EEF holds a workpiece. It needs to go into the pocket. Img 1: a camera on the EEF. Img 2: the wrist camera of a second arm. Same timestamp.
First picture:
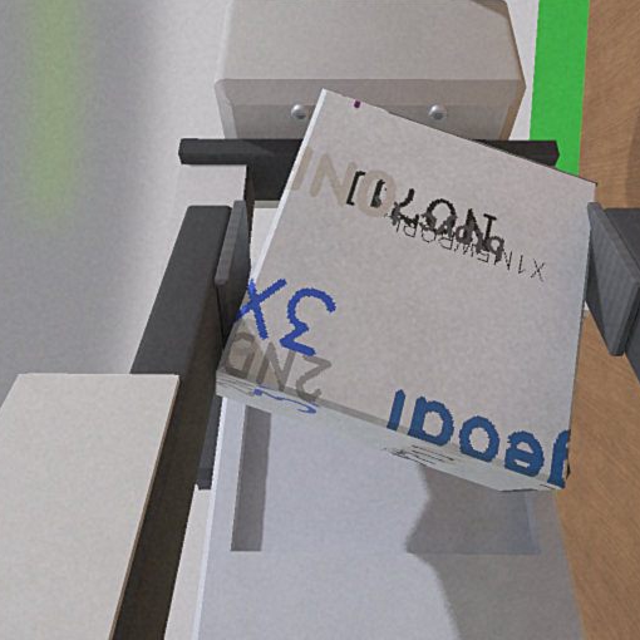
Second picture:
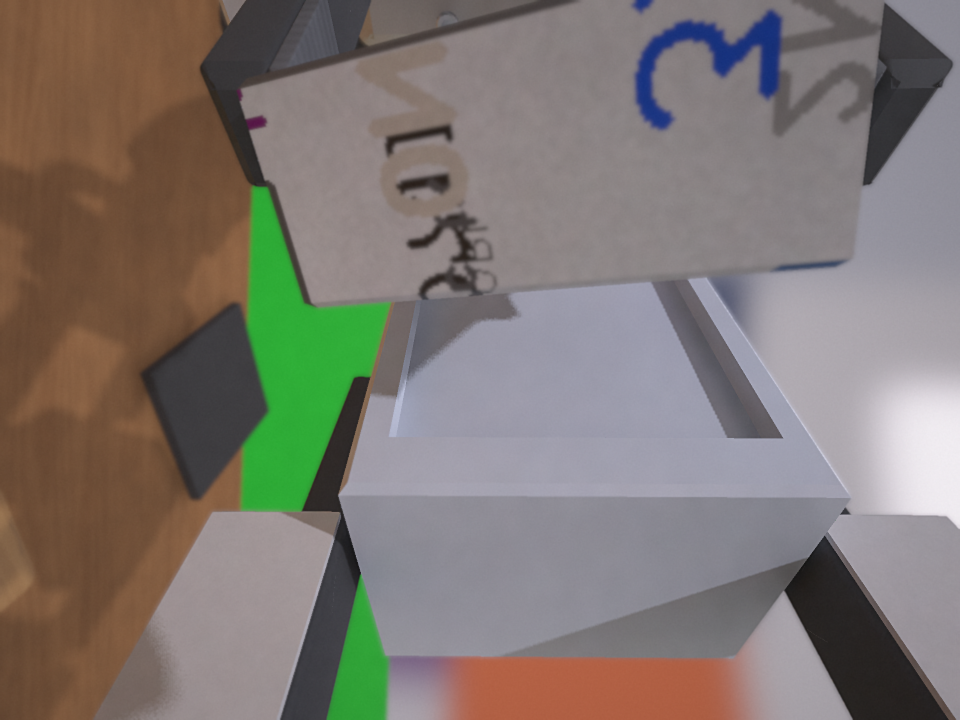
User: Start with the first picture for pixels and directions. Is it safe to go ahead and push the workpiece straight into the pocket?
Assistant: Not yet. Swing the workpiece's rear end 12° left and 14° farther from the camera, pivoting on its leading end. Twist it 15° counterclockwise, as seen from its rear end. Shift the workpiece 0.9 cm closer to the camera. Then push it straight in.

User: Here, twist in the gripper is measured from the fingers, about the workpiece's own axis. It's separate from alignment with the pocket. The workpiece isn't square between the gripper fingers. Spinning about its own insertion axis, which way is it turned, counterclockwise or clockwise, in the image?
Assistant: clockwise

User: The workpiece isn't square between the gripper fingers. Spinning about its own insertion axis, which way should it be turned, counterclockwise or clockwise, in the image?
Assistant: counterclockwise
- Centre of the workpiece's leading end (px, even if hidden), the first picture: (395, 304)
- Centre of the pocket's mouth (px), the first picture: (379, 403)
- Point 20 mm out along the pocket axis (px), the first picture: (386, 349)
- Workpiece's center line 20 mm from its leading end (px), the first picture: (430, 264)
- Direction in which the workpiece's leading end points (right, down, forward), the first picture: [-0.15, 0.44, 0.89]
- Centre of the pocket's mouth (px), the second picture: (562, 324)
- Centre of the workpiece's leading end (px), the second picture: (569, 236)
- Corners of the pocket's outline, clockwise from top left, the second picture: (425, 254), (672, 254), (783, 438), (388, 436)
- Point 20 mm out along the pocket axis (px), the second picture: (577, 202)
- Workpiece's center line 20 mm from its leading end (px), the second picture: (550, 49)
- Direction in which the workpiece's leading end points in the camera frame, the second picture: [0.16, 0.91, 0.39]
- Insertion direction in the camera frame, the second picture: [0.00, 0.78, 0.63]
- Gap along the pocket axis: 1.9 cm
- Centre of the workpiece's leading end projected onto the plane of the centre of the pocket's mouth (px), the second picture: (555, 358)
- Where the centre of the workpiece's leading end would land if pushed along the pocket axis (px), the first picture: (388, 359)
